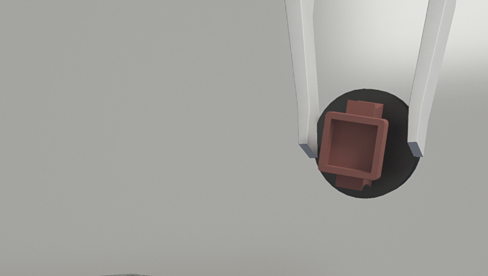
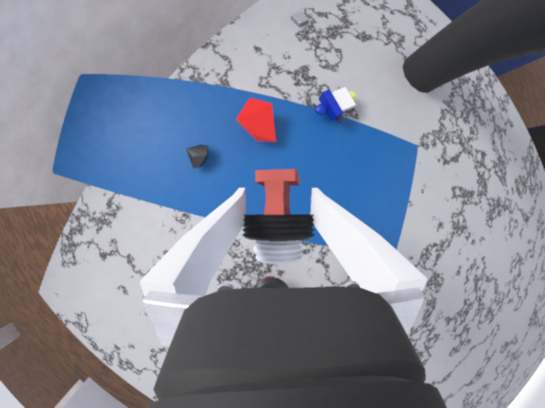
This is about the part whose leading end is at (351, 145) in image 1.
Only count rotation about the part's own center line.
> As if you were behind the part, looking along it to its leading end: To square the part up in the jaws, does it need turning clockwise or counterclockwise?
Clockwise

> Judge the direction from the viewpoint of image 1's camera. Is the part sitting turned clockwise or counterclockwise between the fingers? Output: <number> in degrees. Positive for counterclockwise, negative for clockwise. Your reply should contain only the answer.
-10
